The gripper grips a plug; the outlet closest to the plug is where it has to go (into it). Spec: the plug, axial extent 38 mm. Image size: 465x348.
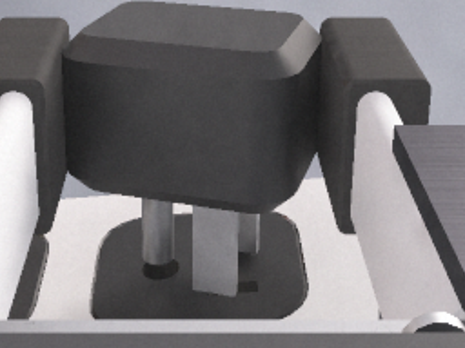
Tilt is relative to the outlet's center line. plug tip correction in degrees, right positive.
6
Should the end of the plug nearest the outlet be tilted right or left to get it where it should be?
right
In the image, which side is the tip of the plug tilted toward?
Left
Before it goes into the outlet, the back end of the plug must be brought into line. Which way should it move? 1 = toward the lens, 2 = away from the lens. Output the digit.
1
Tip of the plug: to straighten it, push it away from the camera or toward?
Away
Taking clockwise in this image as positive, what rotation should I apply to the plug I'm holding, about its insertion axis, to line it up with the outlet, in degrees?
-17°
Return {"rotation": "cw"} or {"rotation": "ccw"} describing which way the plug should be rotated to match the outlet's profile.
{"rotation": "ccw"}
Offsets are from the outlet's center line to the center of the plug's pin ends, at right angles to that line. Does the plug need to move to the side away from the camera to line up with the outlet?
Yes
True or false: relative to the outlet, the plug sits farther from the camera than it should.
False
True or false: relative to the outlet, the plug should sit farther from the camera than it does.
True
